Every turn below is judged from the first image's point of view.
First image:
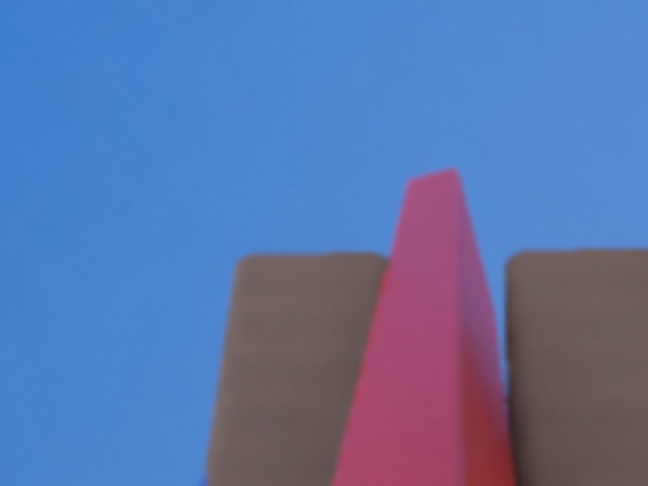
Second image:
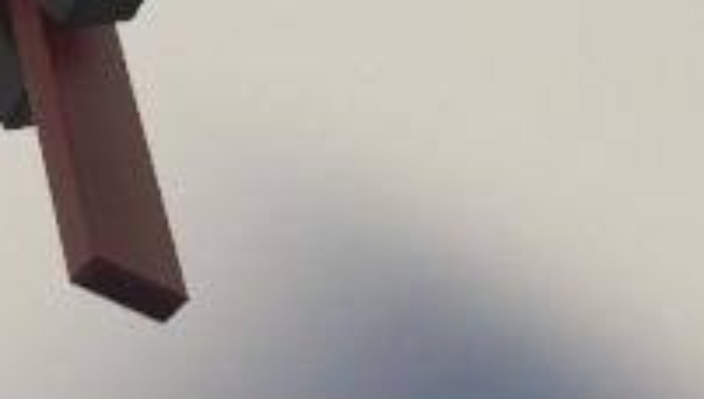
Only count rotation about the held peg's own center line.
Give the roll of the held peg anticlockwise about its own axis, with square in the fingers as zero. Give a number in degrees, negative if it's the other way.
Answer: 13

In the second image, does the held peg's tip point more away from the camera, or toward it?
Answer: toward
